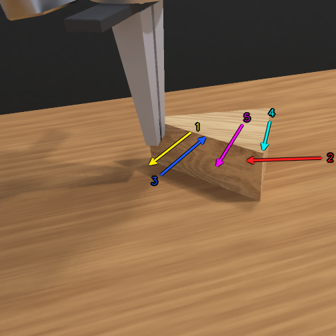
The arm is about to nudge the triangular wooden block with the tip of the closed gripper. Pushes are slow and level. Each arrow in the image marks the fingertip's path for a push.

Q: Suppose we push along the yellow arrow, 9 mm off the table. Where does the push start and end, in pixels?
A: From (190, 132) to (150, 164)

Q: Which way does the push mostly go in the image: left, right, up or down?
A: left

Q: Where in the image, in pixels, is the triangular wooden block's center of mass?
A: (225, 147)

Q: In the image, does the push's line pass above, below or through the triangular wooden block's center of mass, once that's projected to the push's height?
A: Above it

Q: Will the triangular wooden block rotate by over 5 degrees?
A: Yes.
